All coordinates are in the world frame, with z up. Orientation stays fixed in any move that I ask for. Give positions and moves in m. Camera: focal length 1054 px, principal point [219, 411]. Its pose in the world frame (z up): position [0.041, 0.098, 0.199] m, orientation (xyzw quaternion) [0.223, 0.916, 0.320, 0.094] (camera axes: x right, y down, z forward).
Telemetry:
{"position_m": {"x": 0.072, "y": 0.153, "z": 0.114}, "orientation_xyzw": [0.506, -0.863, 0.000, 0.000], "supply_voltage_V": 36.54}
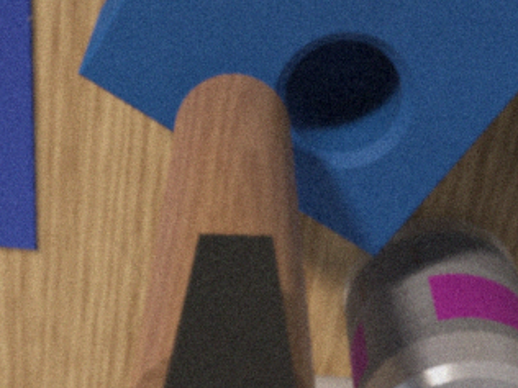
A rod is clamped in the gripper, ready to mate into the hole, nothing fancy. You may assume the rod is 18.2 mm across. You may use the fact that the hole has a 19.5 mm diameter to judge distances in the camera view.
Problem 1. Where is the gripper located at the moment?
{"x": 0.072, "y": 0.153, "z": 0.114}
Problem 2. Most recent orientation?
[0.506, -0.863, 0.000, 0.000]
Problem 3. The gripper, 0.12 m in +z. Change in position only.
{"x": 0.000, "y": 0.000, "z": 0.120}
